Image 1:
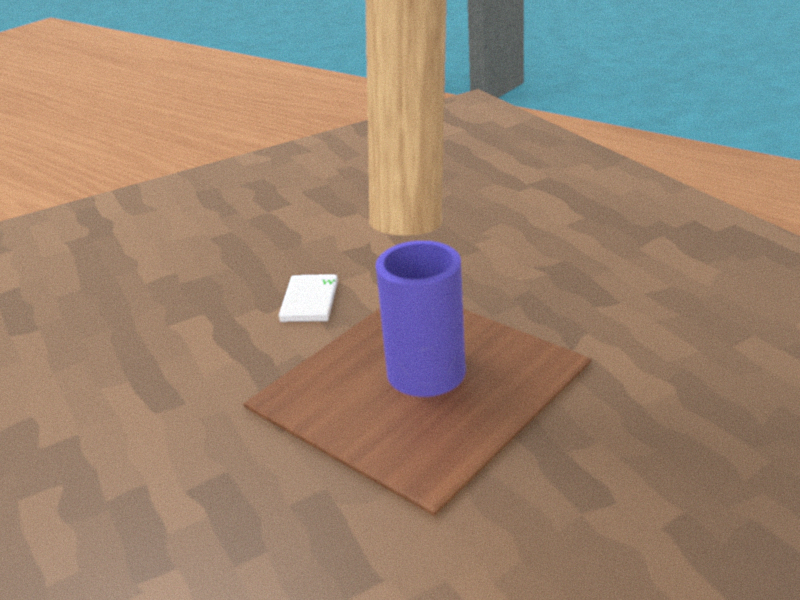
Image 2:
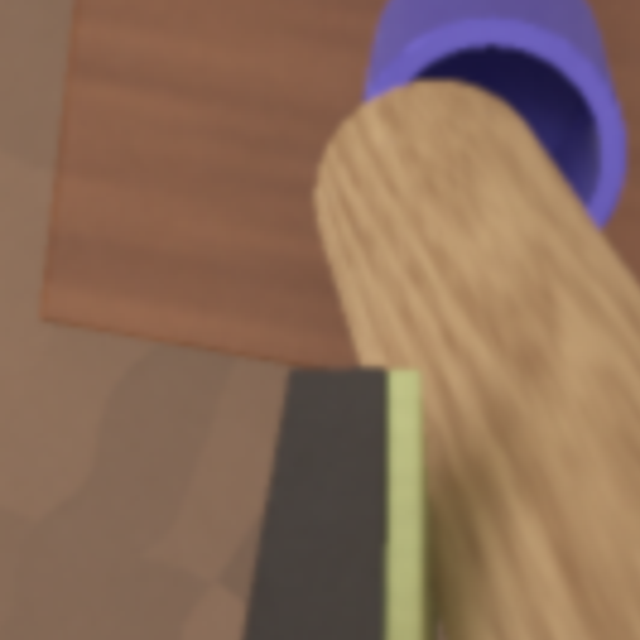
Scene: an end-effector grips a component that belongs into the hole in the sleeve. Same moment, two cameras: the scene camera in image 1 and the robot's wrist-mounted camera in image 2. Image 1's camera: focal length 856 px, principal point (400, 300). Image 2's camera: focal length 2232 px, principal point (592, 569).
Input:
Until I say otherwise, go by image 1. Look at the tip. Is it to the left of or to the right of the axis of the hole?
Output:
left

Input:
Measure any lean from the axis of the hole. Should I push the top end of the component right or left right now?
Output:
Left

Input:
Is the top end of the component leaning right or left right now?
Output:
Right

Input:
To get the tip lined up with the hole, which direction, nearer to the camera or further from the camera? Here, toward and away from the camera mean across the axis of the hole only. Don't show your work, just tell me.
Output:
further

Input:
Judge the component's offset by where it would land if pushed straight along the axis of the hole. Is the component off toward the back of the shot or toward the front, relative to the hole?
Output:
Toward the front

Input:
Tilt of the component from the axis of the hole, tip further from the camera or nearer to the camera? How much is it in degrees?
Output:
7° nearer

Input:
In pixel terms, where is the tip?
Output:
(405, 222)

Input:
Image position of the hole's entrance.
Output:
(418, 260)

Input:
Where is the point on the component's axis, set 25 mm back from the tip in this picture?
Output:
(405, 123)

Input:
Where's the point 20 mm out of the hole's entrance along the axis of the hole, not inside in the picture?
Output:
(413, 192)

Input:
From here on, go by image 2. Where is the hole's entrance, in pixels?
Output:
(491, 155)

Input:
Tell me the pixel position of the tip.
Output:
(433, 198)

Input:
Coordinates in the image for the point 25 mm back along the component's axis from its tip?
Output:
(481, 296)

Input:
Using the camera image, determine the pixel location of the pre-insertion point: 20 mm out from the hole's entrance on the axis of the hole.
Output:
(493, 221)

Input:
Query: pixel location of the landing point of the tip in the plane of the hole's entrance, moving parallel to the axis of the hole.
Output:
(435, 154)

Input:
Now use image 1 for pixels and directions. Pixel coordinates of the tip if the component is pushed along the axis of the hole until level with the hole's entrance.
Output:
(409, 269)
